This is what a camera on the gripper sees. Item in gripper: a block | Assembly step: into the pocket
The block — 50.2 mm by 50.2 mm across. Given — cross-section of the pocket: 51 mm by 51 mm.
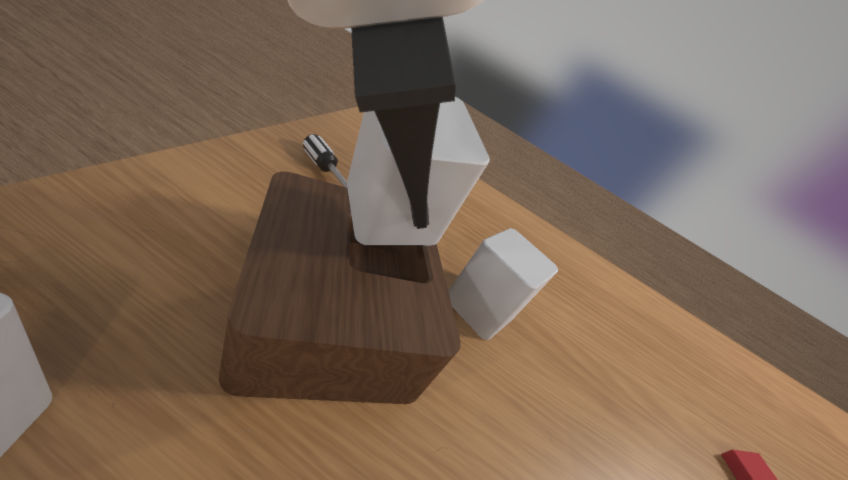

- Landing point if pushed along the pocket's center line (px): [378, 240]
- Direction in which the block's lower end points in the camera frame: [-0.33, 0.57, 0.75]
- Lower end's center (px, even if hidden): [392, 211]
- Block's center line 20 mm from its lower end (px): [402, 188]
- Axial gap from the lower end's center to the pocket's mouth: 24.1 mm
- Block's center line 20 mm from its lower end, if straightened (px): [405, 184]
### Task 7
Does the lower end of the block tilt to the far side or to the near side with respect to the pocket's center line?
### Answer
Far side
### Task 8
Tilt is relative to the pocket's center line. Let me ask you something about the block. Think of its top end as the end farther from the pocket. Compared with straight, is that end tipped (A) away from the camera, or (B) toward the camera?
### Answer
B
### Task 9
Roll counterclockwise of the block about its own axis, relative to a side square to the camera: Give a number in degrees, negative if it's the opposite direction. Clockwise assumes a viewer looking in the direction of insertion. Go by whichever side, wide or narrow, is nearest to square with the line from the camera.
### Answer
27
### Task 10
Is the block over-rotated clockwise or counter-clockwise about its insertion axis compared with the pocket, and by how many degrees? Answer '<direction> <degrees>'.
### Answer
counter-clockwise 10
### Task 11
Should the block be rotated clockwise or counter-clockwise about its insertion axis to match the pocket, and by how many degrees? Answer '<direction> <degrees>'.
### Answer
clockwise 10
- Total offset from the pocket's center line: 7.5 mm
